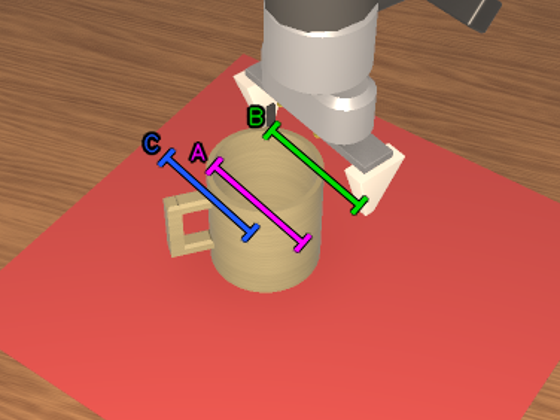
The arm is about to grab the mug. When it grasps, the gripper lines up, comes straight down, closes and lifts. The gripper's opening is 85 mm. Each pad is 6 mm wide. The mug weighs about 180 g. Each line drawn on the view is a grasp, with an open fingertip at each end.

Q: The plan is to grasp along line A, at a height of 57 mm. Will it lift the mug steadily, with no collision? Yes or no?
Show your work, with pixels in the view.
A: Open fingertips: (214, 166) and (302, 243)
Way in: clear.
The fingers overlap it by 21 mm from their tips.
Width at the pads: 70 mm
Once gripped, the pads press on it about 10° from head-on.
Weight: about 180 g
Center of mass: (256, 218), 7 mm horizontally from the middle of where it's gripped
The pads can hold that.
Answer: Yes
